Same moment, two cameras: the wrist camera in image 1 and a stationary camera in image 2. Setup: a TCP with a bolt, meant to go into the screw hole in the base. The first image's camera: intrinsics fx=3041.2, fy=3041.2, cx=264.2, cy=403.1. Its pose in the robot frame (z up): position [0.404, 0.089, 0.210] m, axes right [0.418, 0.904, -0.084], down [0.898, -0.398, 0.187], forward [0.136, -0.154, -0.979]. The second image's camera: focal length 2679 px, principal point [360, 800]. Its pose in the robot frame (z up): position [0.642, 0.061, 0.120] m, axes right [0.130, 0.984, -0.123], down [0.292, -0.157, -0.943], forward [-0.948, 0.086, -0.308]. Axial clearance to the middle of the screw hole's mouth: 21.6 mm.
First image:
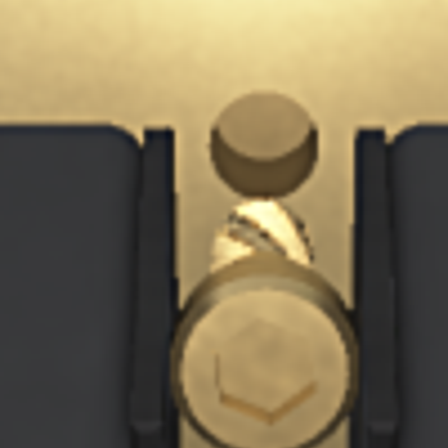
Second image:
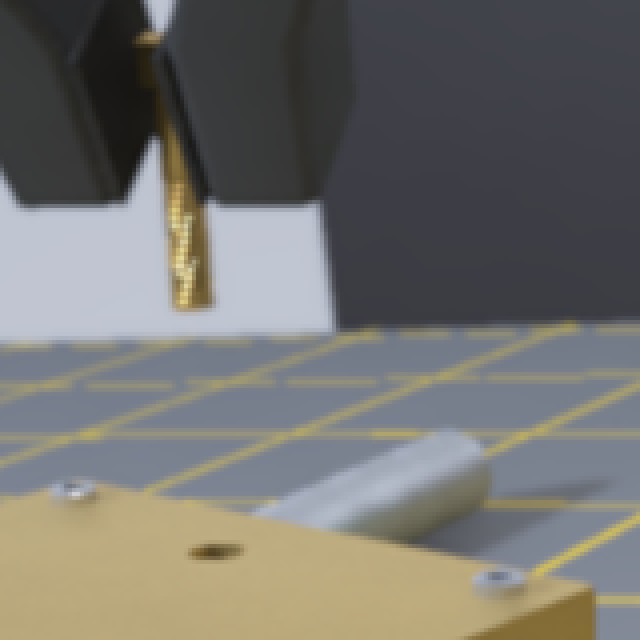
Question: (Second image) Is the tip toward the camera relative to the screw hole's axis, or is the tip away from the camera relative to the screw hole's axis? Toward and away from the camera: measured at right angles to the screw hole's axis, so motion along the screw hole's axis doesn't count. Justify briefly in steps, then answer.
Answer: Tip at [193, 307], screw hole at [216, 551]
Gap along the axis ≈ 21.6 mm
Pushed straight in, it lands at [212, 554]
Its miss has a component of 2.7 px toward the camera
Scale that way ≈ 3.23 px/mm
Offset = 2.7 / 3.23 = 0.8 mm
Answer: toward
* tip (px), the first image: [262, 249]
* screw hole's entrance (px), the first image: [264, 146]
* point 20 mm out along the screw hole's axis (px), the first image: [264, 219]
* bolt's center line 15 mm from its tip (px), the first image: [264, 327]
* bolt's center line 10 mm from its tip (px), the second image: [184, 186]
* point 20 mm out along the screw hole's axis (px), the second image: [199, 324]
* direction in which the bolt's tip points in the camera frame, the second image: [0.05, 0.93, 0.37]
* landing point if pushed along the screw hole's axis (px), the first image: [262, 166]
